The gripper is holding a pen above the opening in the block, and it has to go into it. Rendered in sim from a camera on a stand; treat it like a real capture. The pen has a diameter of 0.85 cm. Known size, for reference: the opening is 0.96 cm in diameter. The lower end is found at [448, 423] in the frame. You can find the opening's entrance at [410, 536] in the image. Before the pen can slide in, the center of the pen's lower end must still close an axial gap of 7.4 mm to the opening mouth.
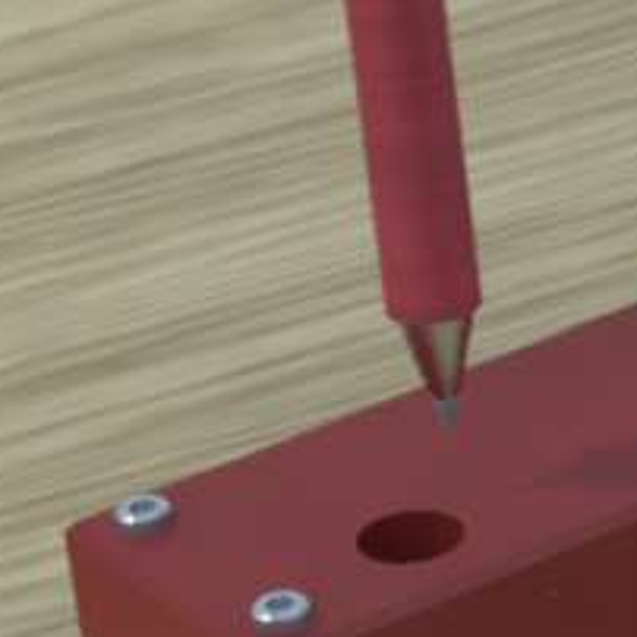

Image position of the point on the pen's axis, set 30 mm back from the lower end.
[407, 98]

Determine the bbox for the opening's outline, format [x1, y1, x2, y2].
[356, 510, 465, 563]

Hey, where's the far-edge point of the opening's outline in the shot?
[407, 511]

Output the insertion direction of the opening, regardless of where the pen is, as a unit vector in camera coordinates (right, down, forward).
[0.13, 0.90, 0.42]

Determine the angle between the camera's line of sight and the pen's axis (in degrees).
68.9°

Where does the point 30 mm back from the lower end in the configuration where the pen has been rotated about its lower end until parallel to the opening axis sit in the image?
[409, 110]

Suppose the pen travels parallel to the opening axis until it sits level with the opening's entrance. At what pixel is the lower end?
[458, 496]

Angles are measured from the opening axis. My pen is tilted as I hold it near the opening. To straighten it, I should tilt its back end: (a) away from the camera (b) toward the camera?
b

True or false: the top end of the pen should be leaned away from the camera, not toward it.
False

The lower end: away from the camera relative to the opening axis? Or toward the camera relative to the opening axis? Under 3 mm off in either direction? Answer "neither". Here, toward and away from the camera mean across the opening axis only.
away

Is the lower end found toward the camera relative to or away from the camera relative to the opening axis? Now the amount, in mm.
away, 6.3 mm

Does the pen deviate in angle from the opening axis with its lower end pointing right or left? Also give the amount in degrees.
right, 0.2°

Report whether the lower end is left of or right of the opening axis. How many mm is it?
right, 4.6 mm

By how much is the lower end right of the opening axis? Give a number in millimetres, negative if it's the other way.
4.6
